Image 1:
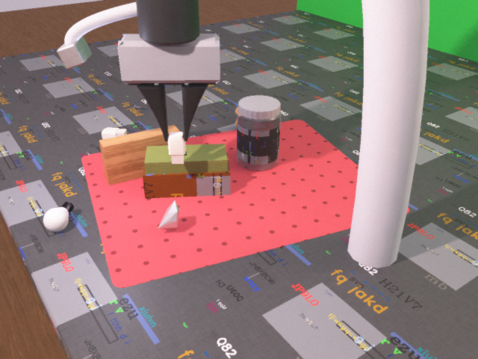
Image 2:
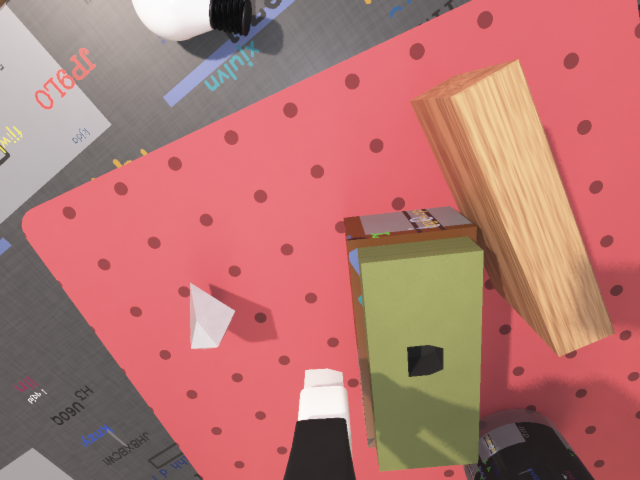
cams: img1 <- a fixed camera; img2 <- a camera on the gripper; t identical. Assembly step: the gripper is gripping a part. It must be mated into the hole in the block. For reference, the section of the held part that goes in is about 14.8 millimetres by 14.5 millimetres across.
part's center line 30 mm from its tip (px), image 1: (176, 140)
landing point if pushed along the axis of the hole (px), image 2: (325, 364)
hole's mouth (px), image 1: (181, 153)
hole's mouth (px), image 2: (425, 360)
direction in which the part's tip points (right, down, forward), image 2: [0.00, -0.33, 0.94]
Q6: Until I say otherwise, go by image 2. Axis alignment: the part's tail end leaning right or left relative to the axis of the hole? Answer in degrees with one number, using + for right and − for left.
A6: 0
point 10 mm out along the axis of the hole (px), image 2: (431, 376)
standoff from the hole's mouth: 11.9 mm
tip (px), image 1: (178, 161)
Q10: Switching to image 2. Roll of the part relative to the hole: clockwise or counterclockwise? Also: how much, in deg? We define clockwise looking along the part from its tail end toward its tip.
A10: clockwise, 2 deg
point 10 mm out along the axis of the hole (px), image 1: (180, 146)
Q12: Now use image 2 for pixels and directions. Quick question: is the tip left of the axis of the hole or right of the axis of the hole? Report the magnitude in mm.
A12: left, 42.6 mm
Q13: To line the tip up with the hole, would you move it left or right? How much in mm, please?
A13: right, 42.6 mm
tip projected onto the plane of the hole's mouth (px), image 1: (178, 169)
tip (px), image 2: (325, 383)
